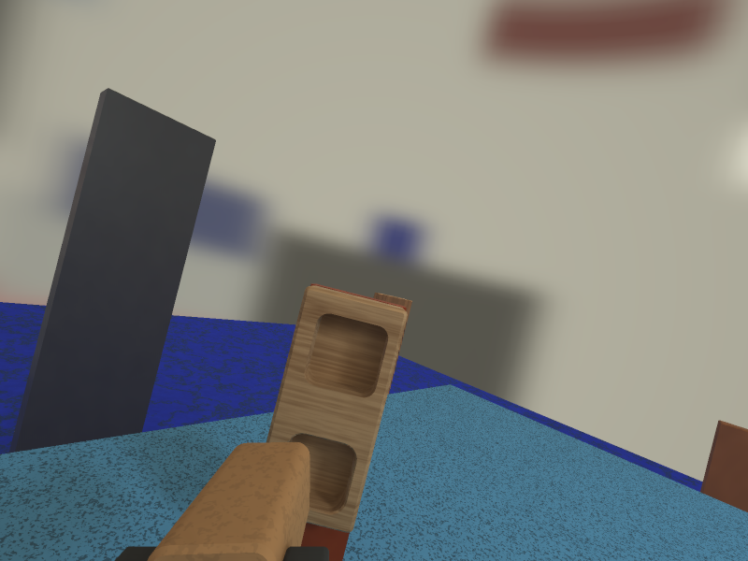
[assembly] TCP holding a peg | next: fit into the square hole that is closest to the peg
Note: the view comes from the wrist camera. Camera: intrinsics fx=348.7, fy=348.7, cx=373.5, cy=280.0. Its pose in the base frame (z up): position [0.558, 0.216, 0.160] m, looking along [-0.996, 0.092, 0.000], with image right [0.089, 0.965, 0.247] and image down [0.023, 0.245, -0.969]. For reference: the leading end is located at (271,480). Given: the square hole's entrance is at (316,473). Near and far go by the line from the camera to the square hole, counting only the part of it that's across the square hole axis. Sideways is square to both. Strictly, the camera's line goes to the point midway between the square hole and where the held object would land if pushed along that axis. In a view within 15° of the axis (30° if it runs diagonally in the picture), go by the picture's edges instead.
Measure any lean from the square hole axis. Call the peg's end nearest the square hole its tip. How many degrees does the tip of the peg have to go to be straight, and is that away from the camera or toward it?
3°, toward the camera
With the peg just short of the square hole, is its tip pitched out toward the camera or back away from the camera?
Back away from the camera
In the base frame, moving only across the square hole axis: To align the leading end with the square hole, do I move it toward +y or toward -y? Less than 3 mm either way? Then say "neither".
+y
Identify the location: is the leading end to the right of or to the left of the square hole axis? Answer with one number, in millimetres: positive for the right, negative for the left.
-15.9
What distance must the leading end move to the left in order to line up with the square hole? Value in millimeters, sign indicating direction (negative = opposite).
-15.9
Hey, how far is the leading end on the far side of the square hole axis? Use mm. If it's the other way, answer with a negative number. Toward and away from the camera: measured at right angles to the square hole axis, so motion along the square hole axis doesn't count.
-10.4
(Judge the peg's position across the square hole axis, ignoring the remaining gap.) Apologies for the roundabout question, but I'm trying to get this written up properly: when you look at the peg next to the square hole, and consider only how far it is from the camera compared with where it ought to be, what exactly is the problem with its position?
It's too close to the camera
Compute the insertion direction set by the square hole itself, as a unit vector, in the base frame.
[-1.00, 0.09, 0.00]
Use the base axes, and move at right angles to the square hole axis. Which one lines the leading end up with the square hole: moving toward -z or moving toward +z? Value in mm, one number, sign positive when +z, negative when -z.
-12.4
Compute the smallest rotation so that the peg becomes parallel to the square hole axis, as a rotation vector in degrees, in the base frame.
[0, 2, -2]
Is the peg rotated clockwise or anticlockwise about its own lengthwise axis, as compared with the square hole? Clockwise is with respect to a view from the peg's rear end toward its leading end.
anticlockwise
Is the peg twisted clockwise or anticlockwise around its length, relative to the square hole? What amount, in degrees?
anticlockwise, 14°
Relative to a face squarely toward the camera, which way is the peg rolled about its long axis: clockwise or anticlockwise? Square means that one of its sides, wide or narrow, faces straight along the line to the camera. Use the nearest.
anticlockwise
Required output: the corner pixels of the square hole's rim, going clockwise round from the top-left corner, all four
(290,431), (358,448), (341,516), (273,499)
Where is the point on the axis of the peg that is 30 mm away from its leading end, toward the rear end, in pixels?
(244,538)
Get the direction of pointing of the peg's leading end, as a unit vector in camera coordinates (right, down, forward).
[-0.04, 0.03, 1.00]
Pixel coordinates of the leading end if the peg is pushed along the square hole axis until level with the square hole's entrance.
(292,439)
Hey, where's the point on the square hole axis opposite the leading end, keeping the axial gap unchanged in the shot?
(301,522)
